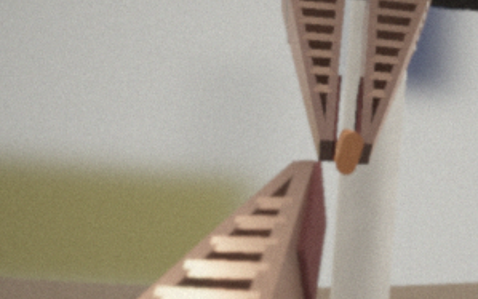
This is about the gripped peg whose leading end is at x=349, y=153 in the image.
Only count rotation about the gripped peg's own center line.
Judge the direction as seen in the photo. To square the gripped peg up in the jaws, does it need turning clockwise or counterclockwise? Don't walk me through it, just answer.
Counterclockwise
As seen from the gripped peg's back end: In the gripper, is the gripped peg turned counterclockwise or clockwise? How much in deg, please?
Counterclockwise, 14°
